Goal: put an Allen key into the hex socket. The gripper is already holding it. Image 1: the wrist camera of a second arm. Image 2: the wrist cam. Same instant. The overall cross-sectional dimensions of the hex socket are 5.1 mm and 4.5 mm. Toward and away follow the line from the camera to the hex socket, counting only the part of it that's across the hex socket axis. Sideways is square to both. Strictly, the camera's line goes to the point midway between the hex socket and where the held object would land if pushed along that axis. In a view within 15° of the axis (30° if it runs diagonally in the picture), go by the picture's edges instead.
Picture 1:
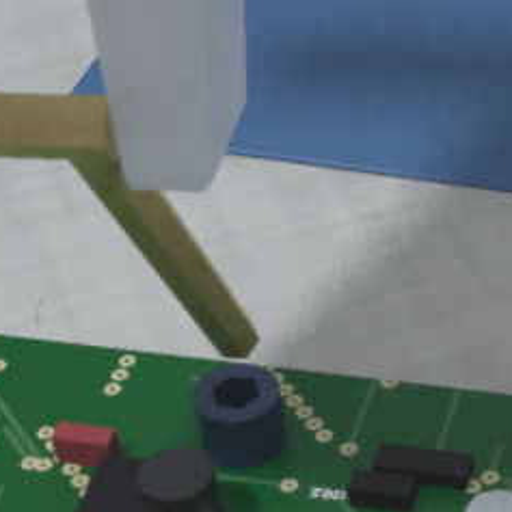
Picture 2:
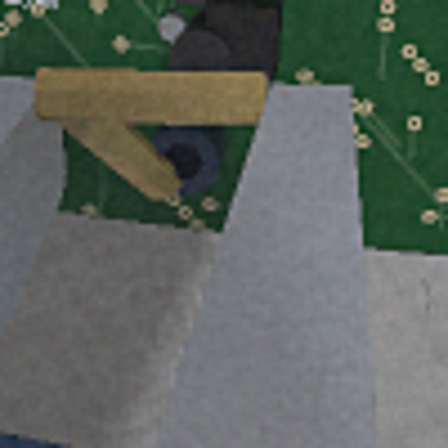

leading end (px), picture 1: (237, 339)
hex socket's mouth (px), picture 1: (236, 392)
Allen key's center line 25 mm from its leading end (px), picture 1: (169, 246)
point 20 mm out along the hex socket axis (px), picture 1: (204, 232)
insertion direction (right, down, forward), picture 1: [0.04, 0.67, 0.74]
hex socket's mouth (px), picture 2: (182, 161)
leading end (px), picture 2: (162, 183)
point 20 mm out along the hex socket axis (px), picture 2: (154, 228)
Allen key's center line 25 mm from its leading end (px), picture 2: (120, 144)
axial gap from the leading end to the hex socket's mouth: 7 mm
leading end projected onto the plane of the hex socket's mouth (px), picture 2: (172, 160)
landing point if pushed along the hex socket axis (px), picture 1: (247, 392)

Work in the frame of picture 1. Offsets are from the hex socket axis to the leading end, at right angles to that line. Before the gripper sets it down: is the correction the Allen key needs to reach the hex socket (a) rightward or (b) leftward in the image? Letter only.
b

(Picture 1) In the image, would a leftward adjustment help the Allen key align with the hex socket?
Yes

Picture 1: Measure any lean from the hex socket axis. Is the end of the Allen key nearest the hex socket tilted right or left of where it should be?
right

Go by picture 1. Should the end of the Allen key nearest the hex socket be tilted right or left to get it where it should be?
left

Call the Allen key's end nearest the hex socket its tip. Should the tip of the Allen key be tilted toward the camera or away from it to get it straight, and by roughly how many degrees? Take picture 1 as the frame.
Toward the camera, 29.4°

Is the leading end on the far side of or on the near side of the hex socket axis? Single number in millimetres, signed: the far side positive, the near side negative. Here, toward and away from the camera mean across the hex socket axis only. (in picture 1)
0

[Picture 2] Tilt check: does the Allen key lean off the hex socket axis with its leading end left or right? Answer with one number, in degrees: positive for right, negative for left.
12.2

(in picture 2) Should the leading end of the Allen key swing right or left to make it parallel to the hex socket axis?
left
